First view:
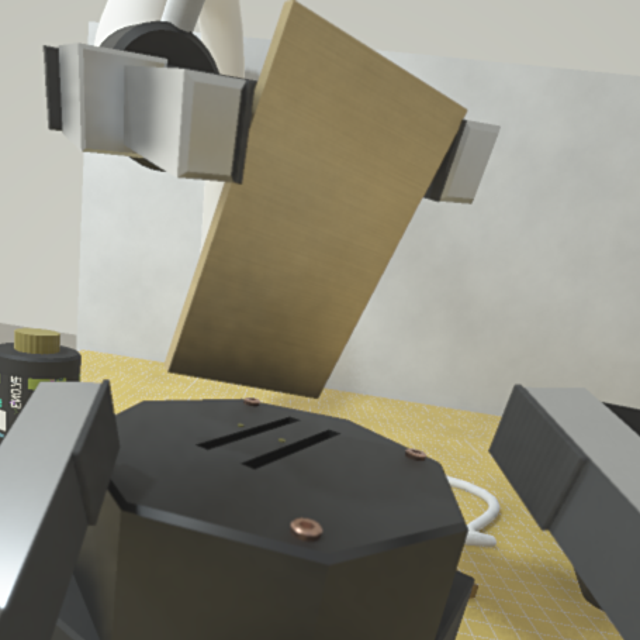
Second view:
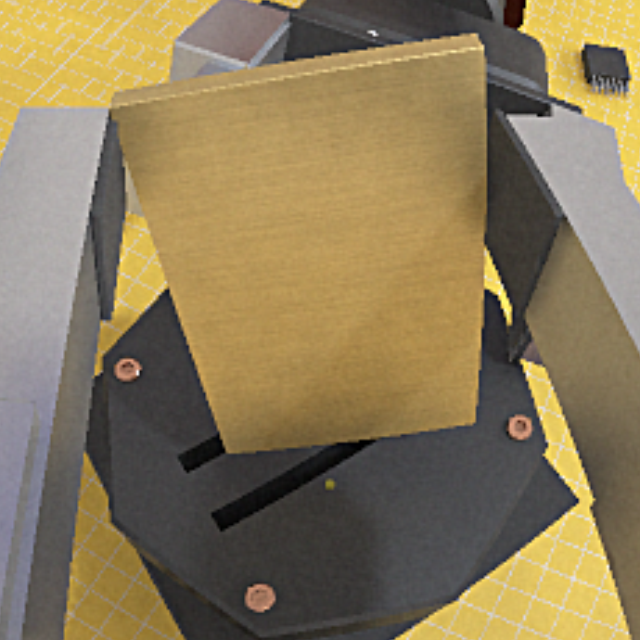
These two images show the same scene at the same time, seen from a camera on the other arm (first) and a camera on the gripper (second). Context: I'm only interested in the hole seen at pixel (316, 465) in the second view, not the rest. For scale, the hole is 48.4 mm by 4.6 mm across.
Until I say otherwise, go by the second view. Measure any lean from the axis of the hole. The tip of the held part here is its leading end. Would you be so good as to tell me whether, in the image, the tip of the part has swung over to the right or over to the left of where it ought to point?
It has swung 11° over to the right.

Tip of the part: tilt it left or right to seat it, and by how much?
Left by 11°

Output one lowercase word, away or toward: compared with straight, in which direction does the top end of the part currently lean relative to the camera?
away

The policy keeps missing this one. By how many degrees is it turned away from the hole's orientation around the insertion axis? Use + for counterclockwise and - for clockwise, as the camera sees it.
-29°

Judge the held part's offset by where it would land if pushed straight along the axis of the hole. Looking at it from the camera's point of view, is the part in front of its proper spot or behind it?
behind

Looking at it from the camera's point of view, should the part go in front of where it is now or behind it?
front

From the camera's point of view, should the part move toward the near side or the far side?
Toward the near side.

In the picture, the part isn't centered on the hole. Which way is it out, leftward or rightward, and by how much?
Rightward, 5.2 mm

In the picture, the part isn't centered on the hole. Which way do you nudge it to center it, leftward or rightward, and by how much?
Leftward, 5.2 mm
